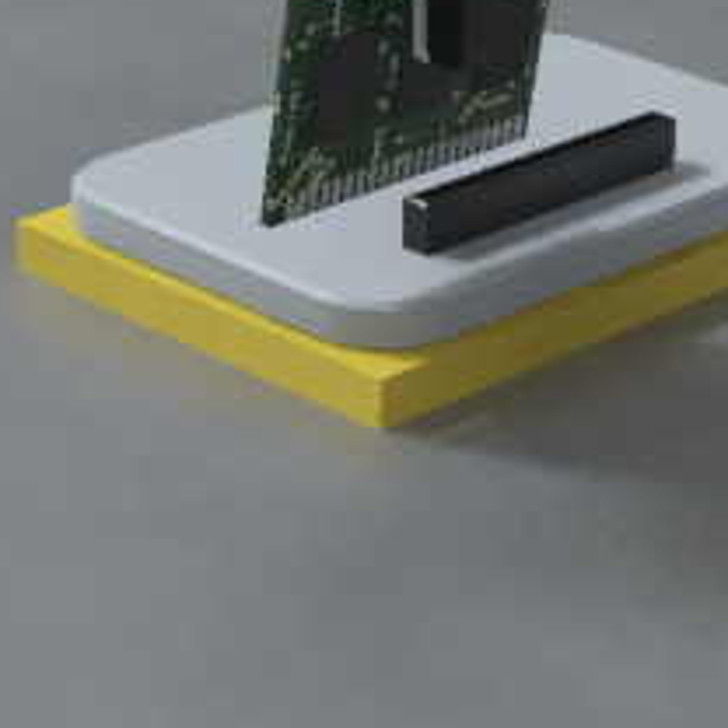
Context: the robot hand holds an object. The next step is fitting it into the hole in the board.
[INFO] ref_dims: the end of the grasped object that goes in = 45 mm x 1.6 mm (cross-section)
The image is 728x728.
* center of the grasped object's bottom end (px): (397, 180)
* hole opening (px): (544, 155)
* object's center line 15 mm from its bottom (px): (413, 70)
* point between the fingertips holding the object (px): (415, 47)
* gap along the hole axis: 4.4 mm
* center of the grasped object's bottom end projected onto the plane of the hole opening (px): (396, 213)
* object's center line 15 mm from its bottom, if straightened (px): (400, 64)

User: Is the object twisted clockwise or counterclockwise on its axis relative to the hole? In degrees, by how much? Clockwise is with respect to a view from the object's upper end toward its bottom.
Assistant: counterclockwise, 0.6°

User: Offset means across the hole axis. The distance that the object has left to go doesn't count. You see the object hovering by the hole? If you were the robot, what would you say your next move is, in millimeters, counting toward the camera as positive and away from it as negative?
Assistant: -22.1 mm

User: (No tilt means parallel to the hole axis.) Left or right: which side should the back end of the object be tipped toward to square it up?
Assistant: Left

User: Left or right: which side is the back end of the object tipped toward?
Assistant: Right

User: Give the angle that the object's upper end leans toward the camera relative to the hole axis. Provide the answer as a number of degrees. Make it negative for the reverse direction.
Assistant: +6.3

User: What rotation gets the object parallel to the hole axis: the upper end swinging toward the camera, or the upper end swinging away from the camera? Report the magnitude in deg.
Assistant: away, 6.3°
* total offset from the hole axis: 28.8 mm
